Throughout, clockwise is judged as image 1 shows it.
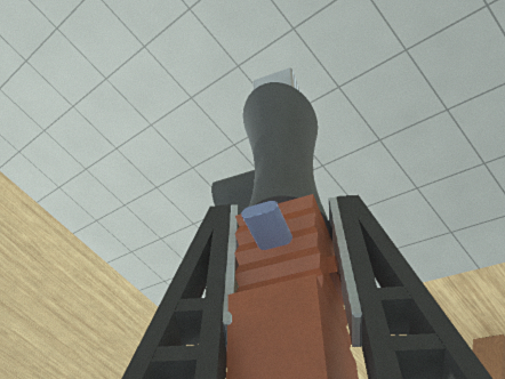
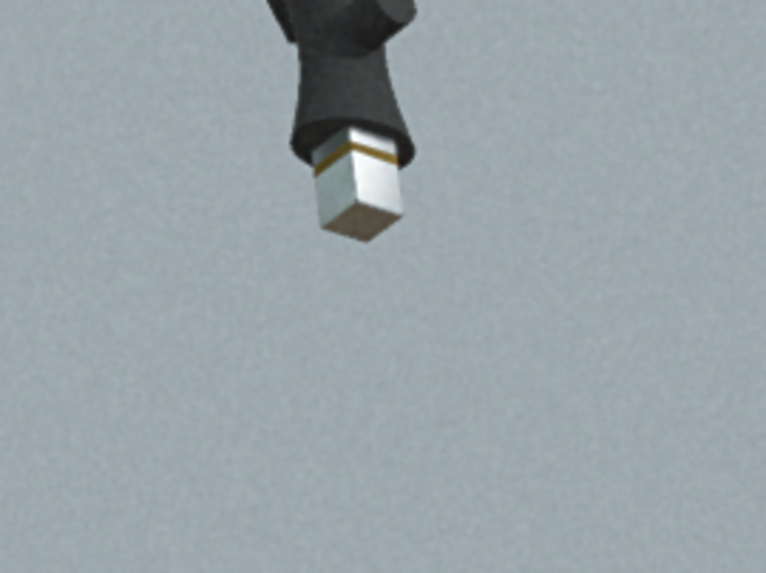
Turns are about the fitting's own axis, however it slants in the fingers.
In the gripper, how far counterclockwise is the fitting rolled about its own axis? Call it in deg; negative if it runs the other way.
+15

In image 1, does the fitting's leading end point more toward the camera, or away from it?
away

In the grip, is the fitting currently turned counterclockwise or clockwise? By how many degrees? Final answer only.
counterclockwise, 15°
